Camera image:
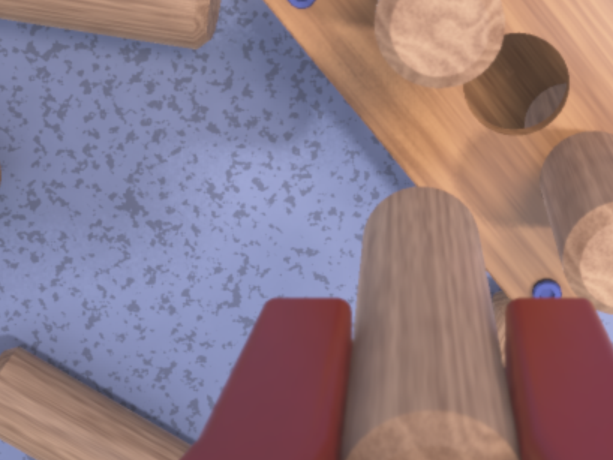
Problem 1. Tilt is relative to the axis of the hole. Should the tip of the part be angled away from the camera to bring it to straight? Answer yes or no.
no

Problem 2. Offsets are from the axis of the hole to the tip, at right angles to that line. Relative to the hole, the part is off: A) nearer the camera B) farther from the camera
B

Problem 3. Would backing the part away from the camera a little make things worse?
Yes

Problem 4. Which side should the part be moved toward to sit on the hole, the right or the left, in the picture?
right

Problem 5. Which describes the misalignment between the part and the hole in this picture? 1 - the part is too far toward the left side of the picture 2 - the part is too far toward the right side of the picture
1

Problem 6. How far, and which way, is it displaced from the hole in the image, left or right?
16.3 mm left
